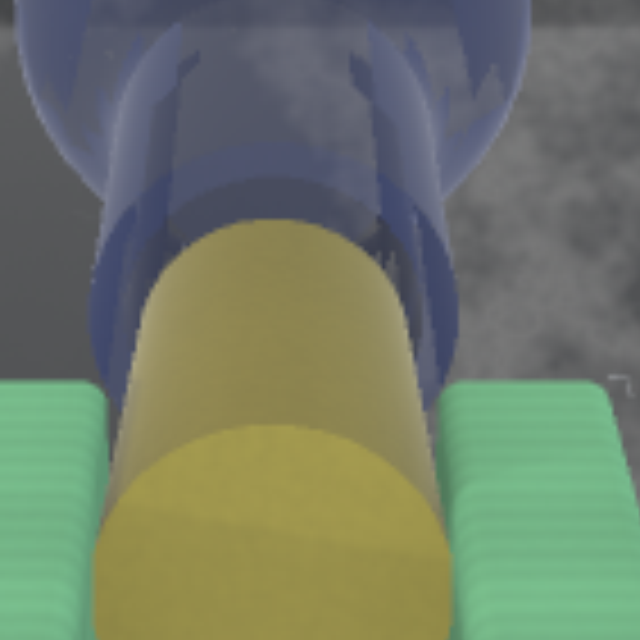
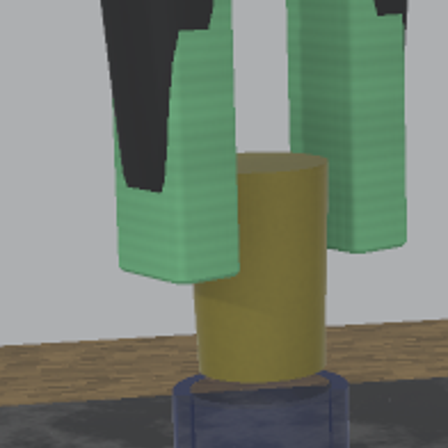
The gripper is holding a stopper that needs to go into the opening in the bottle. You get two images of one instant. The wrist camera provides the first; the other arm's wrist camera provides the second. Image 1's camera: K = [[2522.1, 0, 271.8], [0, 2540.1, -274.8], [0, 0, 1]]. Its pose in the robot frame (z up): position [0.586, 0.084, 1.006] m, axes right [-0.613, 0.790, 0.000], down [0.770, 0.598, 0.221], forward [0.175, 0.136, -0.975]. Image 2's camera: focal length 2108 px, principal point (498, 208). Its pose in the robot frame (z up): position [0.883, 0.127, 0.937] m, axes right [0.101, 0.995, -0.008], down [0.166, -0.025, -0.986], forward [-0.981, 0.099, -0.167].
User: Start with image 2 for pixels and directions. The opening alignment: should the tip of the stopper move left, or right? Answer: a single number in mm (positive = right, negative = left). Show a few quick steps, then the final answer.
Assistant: Leading end at (262, 366), opening at (260, 386)
Gap along the axis ≈ 2.5 mm
Pushed straight in, it lands at (262, 387)
Its miss has a component of 2.3 px right
Scale that way ≈ 8.42 px/mm
Offset = 2.3 / 8.42 = 0.3 mm
Answer: -0.3
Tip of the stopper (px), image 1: (273, 345)
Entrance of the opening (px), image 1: (273, 317)
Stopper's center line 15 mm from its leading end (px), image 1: (272, 484)
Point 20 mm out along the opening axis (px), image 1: (274, 502)
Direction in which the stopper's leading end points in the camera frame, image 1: [0.00, -0.22, 0.98]
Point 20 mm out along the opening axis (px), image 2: (256, 221)
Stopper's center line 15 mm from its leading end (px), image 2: (258, 243)
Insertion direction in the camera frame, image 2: [0.01, 0.99, 0.17]
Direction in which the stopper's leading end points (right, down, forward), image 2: [0.01, 0.99, 0.17]
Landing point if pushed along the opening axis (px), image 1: (273, 324)
